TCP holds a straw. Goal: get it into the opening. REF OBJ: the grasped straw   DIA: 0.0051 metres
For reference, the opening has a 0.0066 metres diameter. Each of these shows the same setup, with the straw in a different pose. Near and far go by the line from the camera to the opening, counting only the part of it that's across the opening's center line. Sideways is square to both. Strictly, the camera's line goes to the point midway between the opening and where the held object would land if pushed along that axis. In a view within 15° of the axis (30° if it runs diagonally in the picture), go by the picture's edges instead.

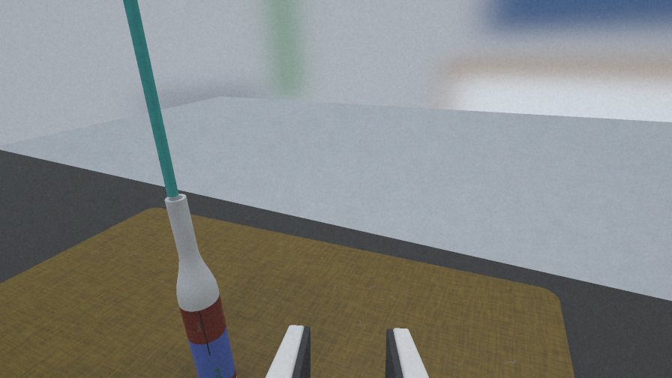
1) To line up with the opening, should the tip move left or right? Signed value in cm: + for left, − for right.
-0.08
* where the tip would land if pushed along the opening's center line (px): [174, 202]

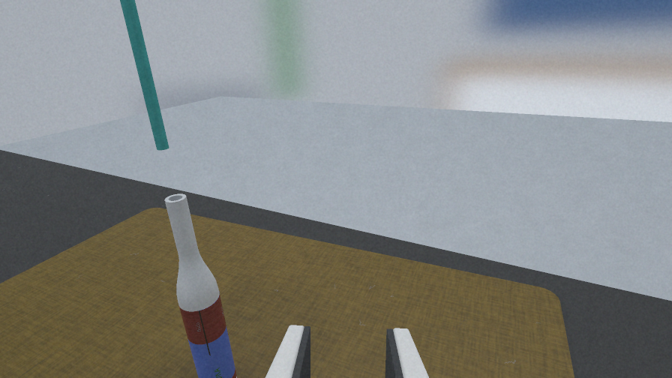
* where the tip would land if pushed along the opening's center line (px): [176, 205]

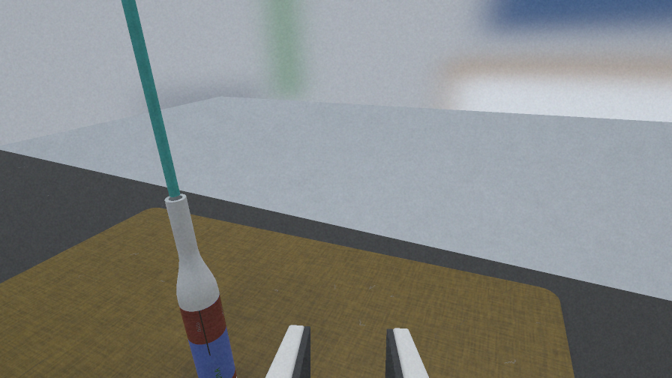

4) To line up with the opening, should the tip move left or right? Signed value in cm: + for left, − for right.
0.00
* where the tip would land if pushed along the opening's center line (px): [175, 198]

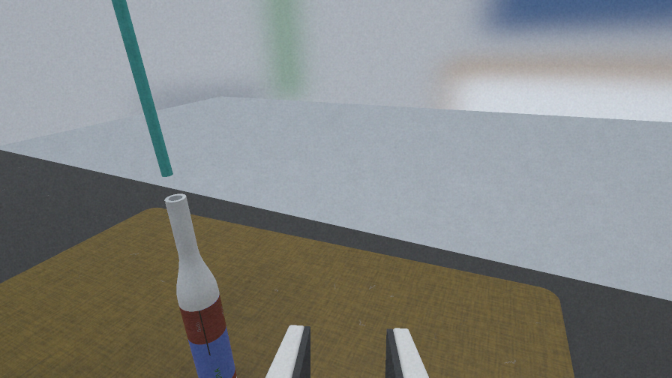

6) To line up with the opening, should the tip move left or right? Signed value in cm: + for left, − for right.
-0.11
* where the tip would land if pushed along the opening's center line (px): [173, 199]

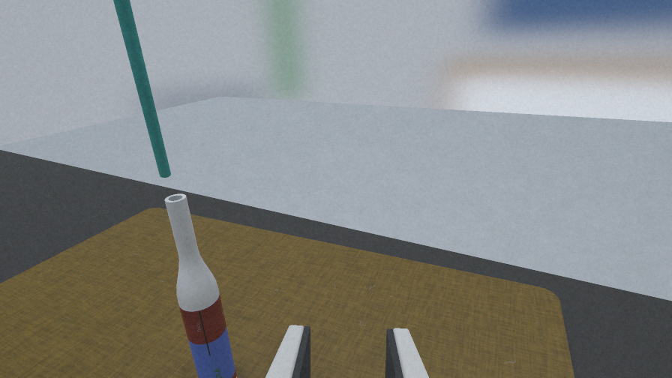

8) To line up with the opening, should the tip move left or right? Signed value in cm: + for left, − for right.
-0.19
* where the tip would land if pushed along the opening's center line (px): [171, 198]

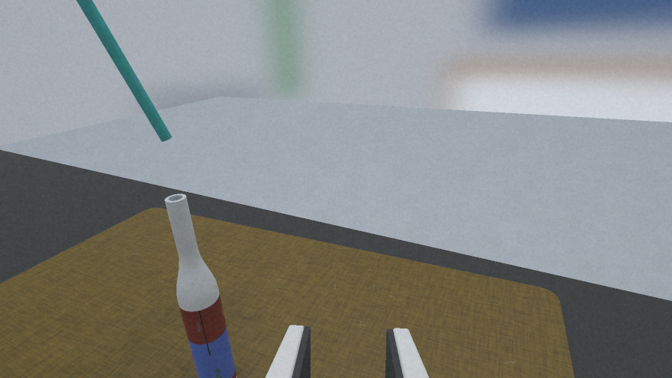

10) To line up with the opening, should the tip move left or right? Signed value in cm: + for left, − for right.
0.22
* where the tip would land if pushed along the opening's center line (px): [180, 197]

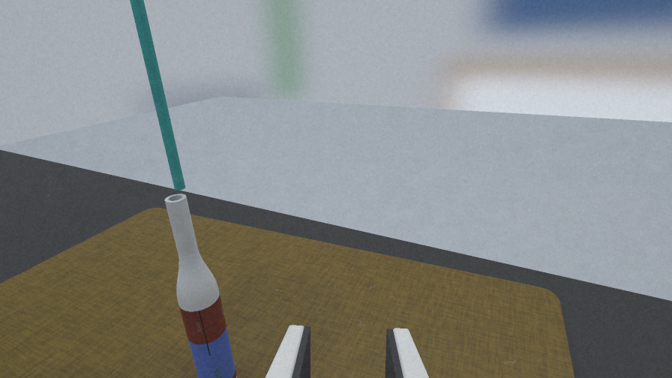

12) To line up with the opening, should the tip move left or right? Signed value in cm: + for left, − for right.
0.31
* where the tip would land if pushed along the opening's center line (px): [181, 196]

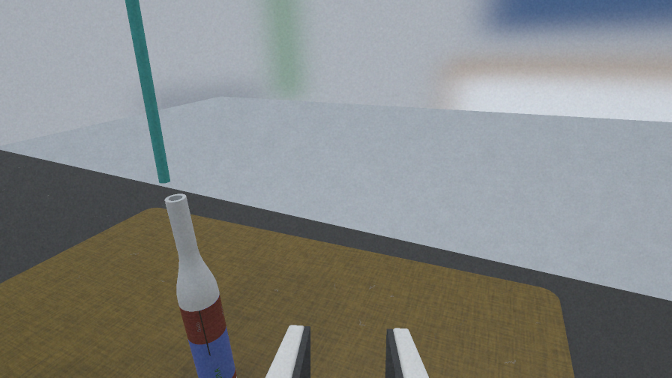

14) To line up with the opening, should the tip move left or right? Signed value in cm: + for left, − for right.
-0.29
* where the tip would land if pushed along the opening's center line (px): [168, 198]
